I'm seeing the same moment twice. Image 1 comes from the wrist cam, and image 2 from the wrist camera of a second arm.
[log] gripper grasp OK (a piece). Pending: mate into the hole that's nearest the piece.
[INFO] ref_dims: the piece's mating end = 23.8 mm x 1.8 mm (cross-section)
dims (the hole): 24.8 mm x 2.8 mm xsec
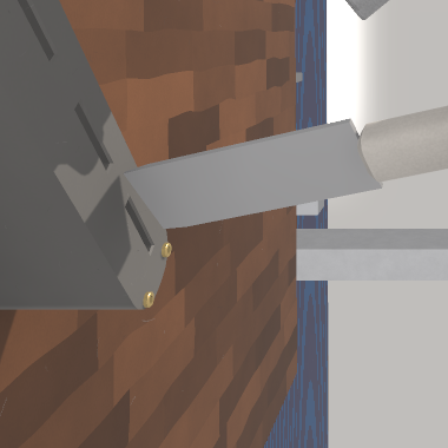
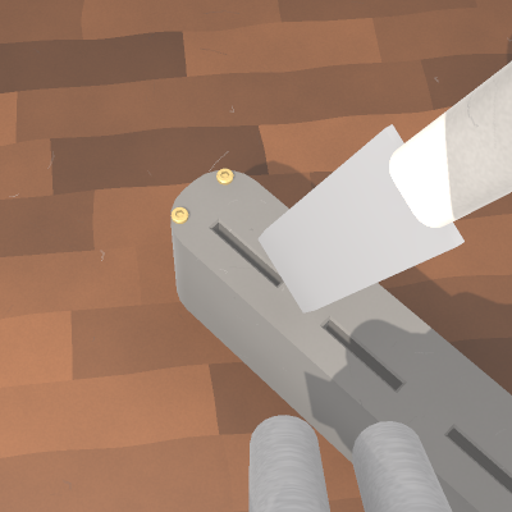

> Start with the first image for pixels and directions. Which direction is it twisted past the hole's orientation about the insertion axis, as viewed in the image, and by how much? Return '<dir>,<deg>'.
clockwise,11
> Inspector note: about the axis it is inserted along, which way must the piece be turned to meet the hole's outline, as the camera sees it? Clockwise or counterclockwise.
counterclockwise
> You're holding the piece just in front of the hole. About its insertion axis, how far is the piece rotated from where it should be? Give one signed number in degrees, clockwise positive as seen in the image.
+11°
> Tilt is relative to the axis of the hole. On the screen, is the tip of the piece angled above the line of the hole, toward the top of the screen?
No
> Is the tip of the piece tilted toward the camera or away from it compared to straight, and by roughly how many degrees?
Away from the camera, 17°
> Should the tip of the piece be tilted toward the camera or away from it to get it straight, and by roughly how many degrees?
Toward the camera, 17°
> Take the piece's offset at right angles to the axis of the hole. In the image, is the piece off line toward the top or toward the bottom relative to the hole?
Toward the top
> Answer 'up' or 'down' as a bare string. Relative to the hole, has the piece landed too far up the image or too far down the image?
up
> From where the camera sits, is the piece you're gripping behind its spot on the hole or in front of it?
In front
